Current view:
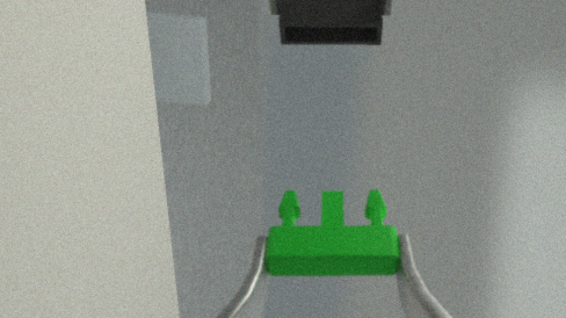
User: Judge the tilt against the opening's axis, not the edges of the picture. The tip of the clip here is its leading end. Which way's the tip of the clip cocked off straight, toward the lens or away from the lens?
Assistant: Away
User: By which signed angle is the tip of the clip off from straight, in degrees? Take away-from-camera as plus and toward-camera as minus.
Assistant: +16°
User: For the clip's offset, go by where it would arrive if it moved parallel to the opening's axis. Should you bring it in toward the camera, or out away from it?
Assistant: In toward the camera
